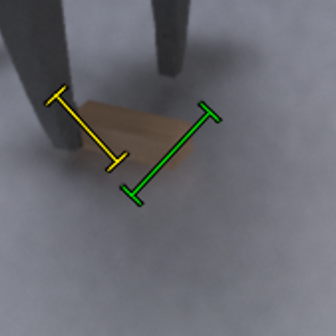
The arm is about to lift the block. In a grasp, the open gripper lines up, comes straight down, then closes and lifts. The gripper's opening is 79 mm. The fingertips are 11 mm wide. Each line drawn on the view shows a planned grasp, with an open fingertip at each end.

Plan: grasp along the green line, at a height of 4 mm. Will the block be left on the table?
No
